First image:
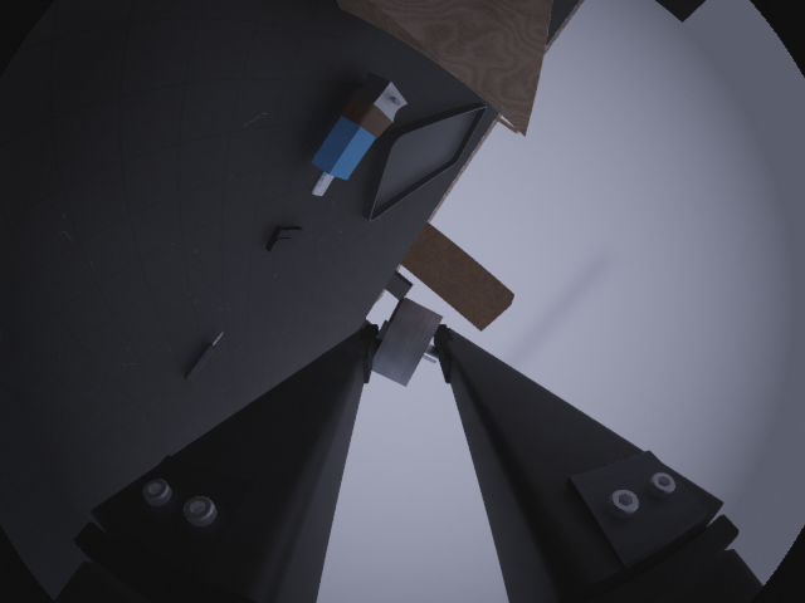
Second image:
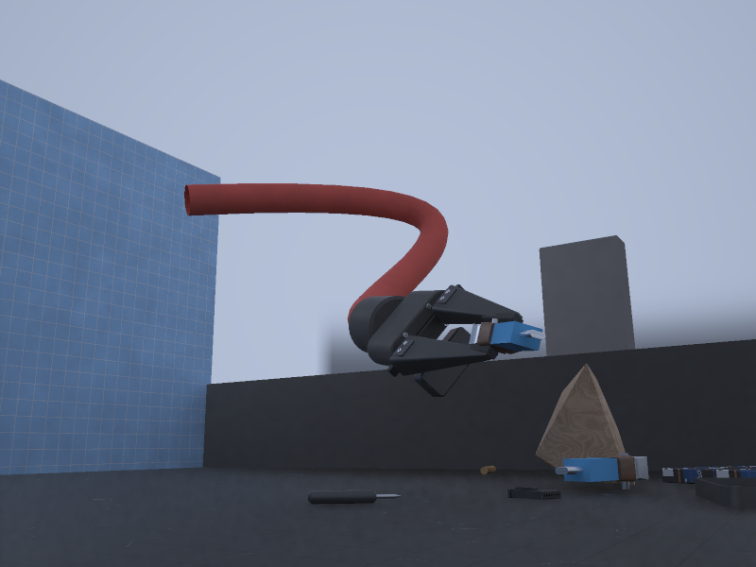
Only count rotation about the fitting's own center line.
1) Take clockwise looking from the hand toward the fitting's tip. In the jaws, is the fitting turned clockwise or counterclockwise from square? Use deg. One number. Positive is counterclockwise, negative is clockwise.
-27
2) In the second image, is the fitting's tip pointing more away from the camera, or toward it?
Toward
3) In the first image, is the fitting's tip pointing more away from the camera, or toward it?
Away
